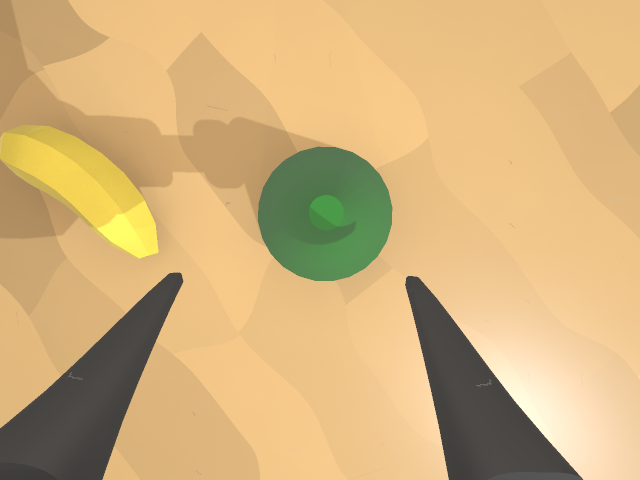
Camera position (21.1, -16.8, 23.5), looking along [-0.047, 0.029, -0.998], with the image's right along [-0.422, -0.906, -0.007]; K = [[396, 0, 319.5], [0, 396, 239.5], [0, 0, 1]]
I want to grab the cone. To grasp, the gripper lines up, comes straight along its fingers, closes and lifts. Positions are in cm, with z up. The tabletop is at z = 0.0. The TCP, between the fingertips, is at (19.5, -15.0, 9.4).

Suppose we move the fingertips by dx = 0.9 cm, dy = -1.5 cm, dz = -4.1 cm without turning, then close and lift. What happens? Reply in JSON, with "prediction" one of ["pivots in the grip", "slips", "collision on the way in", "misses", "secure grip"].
{"prediction": "slips"}
